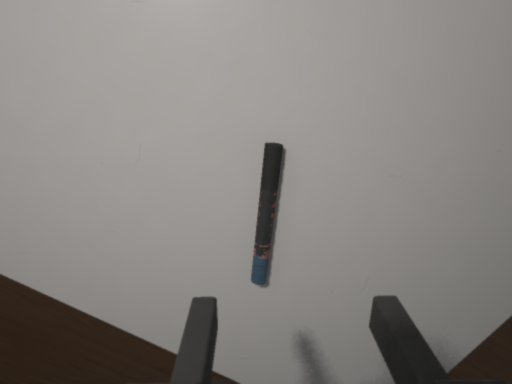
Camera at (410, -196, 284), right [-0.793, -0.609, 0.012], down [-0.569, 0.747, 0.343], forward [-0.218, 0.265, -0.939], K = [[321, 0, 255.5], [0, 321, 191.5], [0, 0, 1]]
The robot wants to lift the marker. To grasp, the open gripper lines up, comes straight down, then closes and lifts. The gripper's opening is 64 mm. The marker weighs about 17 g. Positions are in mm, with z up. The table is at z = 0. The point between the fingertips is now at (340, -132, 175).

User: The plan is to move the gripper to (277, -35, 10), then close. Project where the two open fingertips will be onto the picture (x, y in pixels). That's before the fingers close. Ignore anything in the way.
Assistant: (229, 291) and (291, 291)

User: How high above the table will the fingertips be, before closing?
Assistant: 10 mm

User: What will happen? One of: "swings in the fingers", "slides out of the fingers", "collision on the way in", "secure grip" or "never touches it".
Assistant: never touches it
